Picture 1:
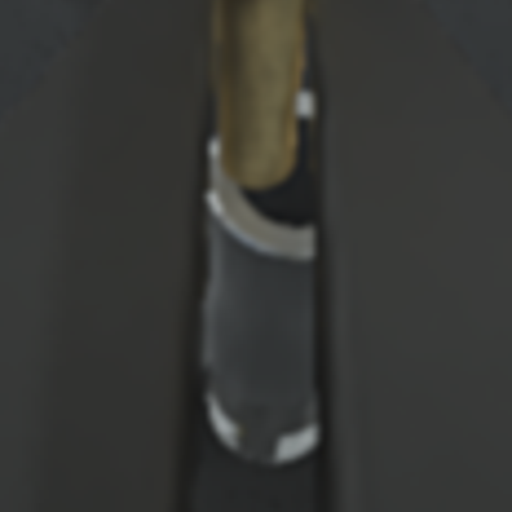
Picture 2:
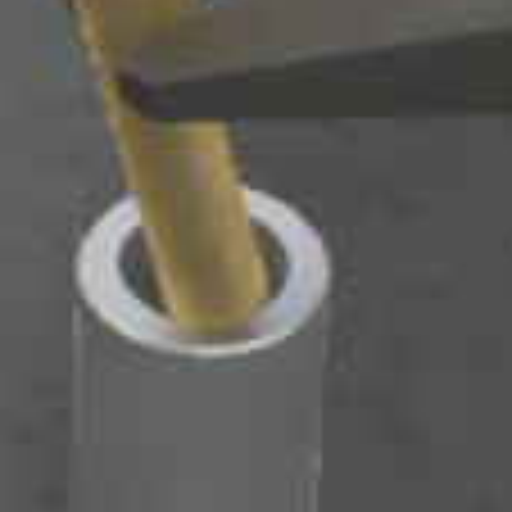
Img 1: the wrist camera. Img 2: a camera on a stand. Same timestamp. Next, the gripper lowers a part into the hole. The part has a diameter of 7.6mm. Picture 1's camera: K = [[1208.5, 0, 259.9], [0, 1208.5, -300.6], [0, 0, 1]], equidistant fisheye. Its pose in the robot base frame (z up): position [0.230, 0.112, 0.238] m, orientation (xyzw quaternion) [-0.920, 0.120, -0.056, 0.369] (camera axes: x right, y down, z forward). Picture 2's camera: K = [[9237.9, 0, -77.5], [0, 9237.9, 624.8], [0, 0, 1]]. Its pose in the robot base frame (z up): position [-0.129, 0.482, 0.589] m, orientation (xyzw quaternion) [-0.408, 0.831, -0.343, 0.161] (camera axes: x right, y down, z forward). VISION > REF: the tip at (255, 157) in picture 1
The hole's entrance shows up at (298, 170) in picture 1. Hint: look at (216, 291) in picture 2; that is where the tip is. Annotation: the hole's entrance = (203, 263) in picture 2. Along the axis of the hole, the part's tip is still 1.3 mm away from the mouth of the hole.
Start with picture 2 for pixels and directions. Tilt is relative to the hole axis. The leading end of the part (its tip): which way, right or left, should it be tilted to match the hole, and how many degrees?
Left, 13°

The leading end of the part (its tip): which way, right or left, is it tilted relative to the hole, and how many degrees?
Right, 13°

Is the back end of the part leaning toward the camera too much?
Yes

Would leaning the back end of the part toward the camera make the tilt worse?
Yes

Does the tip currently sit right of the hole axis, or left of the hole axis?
Right

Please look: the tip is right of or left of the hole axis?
Right

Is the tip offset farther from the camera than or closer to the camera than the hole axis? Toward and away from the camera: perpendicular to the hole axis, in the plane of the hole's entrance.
Closer

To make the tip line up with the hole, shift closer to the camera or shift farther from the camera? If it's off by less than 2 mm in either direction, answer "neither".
Farther
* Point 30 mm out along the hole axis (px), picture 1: (313, 35)
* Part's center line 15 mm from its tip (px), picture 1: (260, 62)
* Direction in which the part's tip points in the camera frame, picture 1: [-0.03, 0.84, 0.53]
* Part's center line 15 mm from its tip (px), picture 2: (176, 155)
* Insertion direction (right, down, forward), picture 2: [-0.01, 0.70, 0.71]
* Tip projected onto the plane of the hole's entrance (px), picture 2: (215, 304)
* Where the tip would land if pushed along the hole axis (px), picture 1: (255, 162)

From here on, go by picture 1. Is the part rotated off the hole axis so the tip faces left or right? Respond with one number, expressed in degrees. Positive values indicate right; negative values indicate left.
0
